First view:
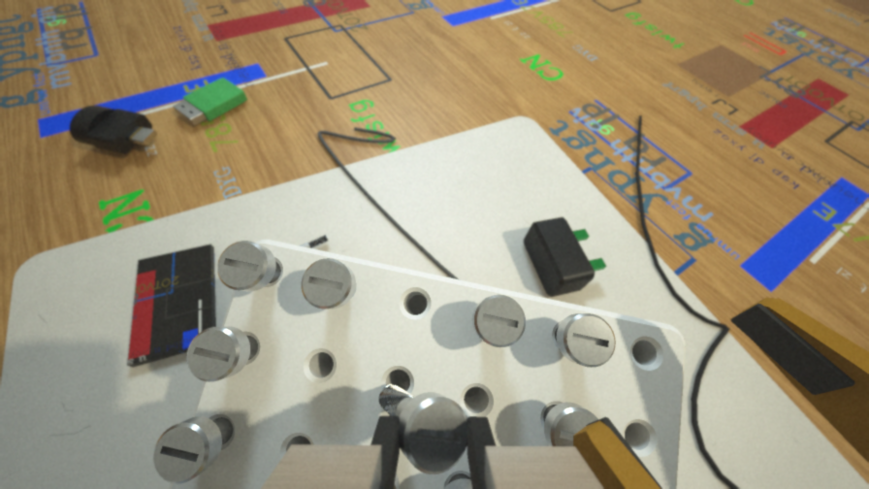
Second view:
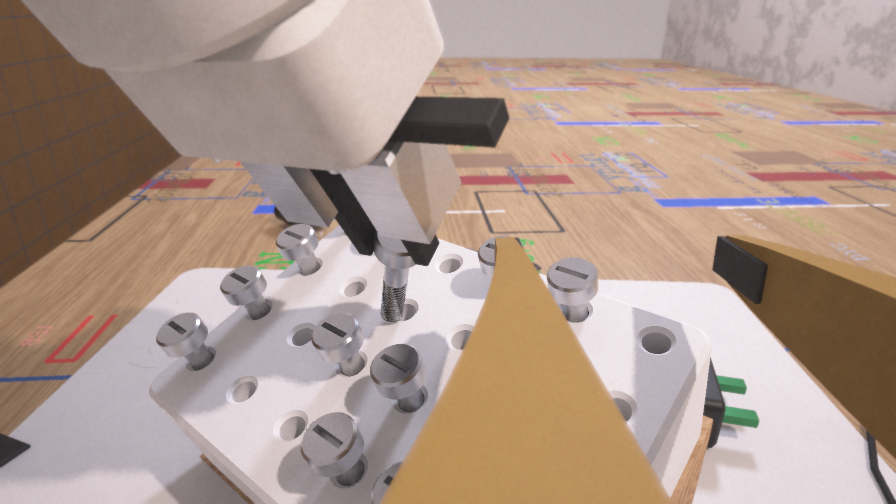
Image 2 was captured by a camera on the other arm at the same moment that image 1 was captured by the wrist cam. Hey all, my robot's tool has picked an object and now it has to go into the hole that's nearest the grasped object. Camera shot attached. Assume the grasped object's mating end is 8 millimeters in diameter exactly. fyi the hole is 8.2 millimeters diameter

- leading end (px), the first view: x=390, y=397
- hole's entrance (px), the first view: x=397, y=383
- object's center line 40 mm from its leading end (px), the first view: x=438, y=435
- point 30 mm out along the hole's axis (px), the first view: x=384, y=408
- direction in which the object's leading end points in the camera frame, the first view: [-0.37, 0.20, 0.90]
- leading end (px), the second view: x=391, y=314
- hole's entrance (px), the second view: x=403, y=309
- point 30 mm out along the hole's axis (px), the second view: x=378, y=245
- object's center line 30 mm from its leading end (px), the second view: x=398, y=258
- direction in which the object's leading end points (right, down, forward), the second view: [-0.14, 0.66, 0.74]
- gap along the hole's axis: 1.5 mm
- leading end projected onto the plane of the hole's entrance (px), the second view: x=392, y=317
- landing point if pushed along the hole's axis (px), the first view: x=390, y=396
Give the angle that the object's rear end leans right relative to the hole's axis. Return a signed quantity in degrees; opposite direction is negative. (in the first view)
+22
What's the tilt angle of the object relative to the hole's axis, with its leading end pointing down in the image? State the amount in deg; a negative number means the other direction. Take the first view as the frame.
+1
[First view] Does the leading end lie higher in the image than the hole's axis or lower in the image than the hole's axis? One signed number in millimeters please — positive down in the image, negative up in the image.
+4.0
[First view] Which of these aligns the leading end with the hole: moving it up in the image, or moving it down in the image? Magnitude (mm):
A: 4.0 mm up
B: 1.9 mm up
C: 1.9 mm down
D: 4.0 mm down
A
